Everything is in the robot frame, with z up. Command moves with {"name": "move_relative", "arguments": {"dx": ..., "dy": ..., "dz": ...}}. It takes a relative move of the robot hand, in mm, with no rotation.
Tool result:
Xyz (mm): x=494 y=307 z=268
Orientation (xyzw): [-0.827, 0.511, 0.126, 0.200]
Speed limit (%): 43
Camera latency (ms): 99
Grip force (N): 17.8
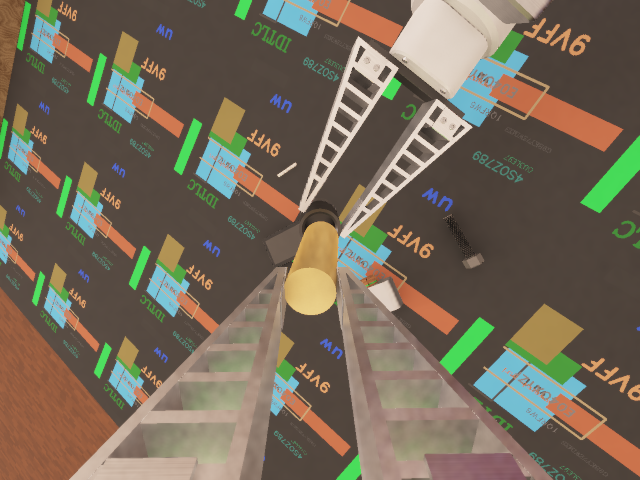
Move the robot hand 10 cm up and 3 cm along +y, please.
{"name": "move_relative", "arguments": {"dx": 0, "dy": 30, "dz": 100}}
